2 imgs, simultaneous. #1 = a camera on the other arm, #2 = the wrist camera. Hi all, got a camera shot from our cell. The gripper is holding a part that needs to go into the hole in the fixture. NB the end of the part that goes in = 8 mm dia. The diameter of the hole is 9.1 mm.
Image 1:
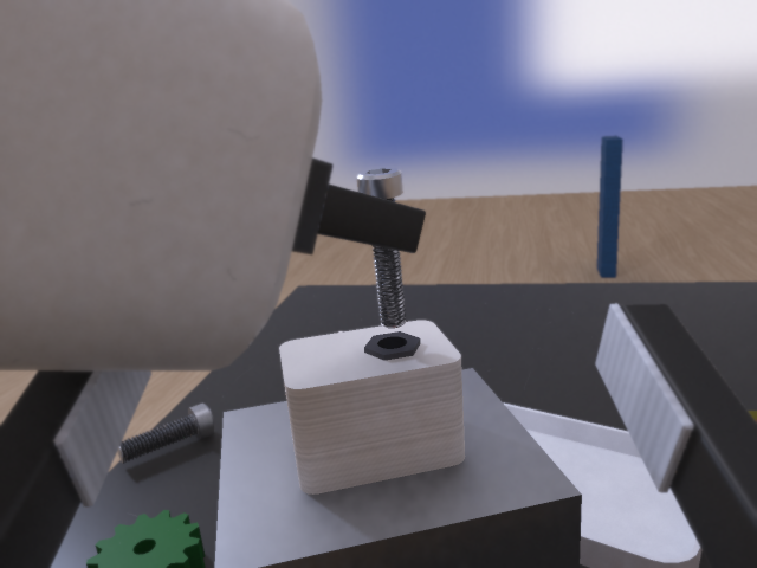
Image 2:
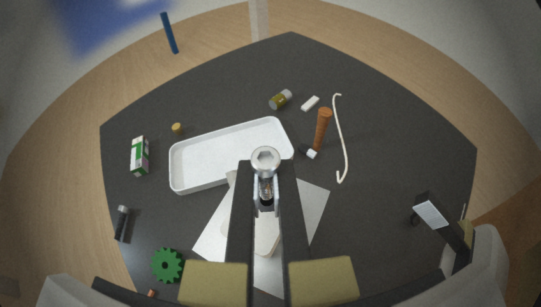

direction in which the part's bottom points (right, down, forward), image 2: [0.00, 0.53, 0.85]
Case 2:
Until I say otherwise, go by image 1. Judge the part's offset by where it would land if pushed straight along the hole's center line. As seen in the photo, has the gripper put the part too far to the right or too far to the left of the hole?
It has put it too far to the right.
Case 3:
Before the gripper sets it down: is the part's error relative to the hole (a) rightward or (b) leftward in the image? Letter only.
a
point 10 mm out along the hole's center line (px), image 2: [266, 193]
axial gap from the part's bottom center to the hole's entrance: 6.1 mm
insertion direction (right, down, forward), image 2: [0.05, 0.58, 0.82]
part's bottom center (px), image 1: [393, 322]
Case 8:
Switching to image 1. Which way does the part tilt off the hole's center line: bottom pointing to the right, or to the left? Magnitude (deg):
1.0° right
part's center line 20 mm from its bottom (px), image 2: [266, 182]
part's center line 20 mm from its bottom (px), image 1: [387, 260]
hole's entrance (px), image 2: [266, 199]
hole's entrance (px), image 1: [392, 342]
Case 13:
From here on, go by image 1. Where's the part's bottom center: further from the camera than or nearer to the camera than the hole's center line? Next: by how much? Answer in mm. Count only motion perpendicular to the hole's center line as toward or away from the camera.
0.8 mm further
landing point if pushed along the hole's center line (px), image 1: [394, 341]
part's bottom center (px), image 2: [266, 194]
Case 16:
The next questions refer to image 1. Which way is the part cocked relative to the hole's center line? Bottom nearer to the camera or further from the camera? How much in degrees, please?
4.1° further
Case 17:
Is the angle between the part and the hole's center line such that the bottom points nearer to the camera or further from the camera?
further
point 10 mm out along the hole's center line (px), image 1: [389, 312]
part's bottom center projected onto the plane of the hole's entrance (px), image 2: [266, 198]
